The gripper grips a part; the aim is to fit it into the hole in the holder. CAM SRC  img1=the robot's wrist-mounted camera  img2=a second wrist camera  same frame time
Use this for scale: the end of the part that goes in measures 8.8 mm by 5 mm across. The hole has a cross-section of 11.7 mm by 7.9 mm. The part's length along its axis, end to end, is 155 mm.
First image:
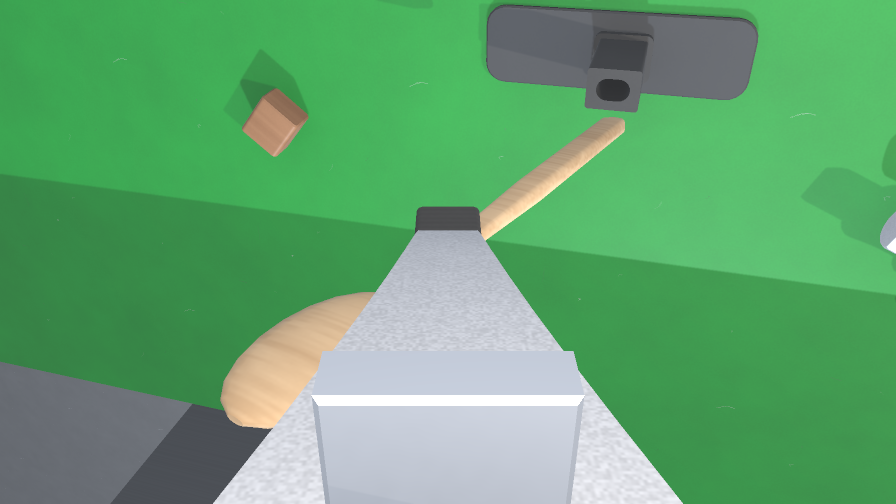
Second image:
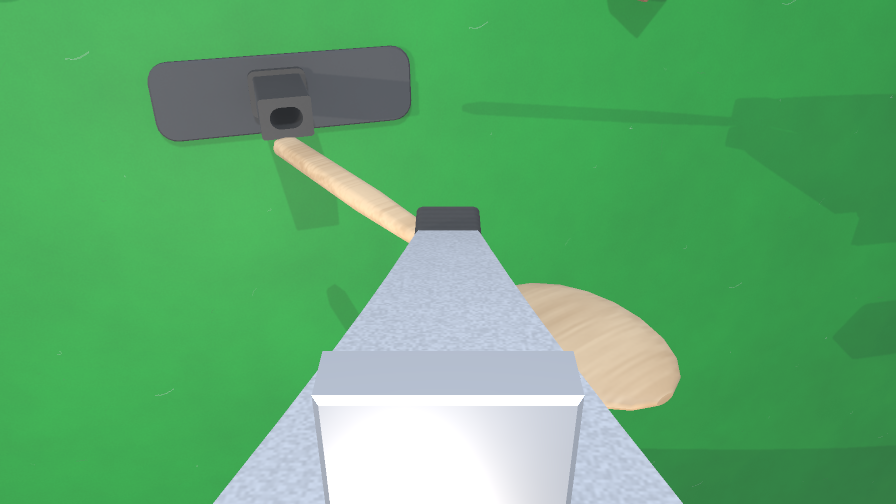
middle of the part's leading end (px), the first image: [617, 122]
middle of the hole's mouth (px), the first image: [612, 90]
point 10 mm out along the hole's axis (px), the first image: [610, 100]
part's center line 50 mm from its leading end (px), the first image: [541, 181]
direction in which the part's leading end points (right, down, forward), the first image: [0.57, -0.44, 0.69]
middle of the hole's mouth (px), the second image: [286, 118]
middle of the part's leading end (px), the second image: [281, 143]
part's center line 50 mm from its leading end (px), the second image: [355, 192]
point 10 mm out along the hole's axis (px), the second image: [289, 126]
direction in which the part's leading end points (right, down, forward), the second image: [-0.57, -0.38, 0.73]
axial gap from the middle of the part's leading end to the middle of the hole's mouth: 28.1 mm
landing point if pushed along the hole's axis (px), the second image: [275, 118]
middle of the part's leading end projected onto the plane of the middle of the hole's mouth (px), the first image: [624, 91]

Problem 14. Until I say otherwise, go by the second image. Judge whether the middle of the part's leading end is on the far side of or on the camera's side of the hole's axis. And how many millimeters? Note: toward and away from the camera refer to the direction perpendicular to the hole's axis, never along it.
camera's side, 0.7 mm

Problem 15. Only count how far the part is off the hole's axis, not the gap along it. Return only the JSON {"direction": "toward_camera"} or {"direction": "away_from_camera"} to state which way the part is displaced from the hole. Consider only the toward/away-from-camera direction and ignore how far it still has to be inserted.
{"direction": "toward_camera"}

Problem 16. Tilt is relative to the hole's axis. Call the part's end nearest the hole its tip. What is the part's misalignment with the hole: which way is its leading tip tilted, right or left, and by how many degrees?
Left, 18 degrees

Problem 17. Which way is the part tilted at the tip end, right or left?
Left

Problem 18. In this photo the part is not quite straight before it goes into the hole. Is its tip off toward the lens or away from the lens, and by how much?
Toward the lens, 4°

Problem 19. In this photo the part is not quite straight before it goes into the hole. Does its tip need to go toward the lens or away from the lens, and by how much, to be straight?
Away from the lens, 4°
